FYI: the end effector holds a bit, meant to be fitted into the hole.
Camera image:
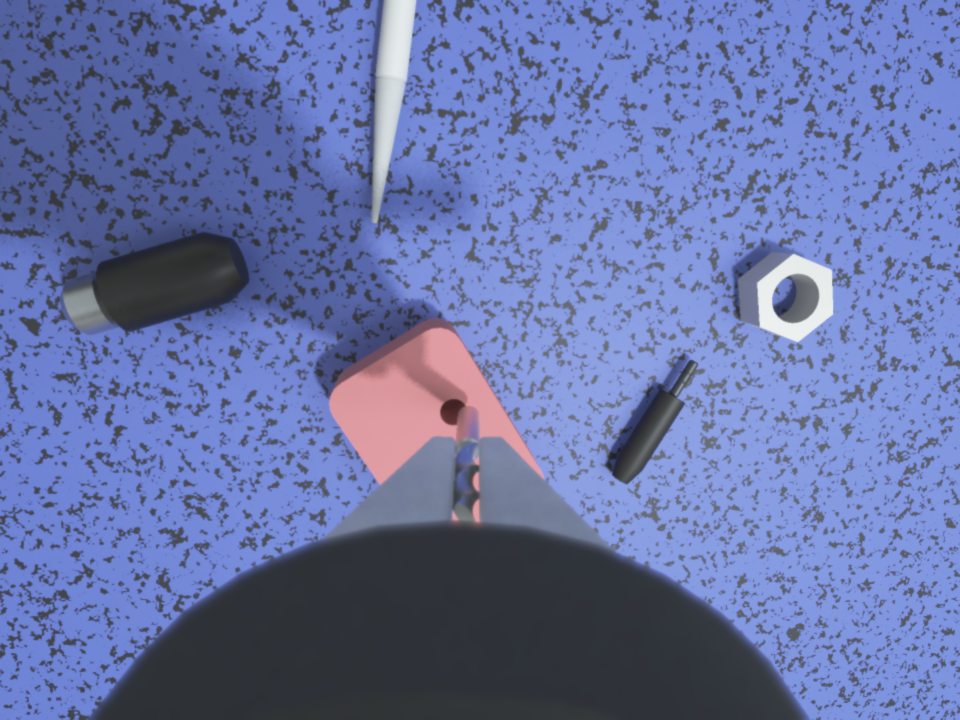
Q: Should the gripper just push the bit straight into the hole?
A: Not yet. Tilt the bit's rear end 5° to the right and 3° further from the camera, pivoting on its leading end. Move the bit 4.2 mm to the left. Then guide it straight in.
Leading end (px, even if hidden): (468, 415)
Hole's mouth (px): (453, 412)
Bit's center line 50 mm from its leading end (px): (466, 473)
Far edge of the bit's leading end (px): (471, 423)
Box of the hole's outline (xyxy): [439, 398, 467, 425]
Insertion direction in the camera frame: [-0.10, -0.21, 0.97]
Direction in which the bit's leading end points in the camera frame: [0.00, -0.19, 0.98]
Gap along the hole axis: 9.0 mm
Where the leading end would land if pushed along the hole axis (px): (466, 407)
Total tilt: 6°
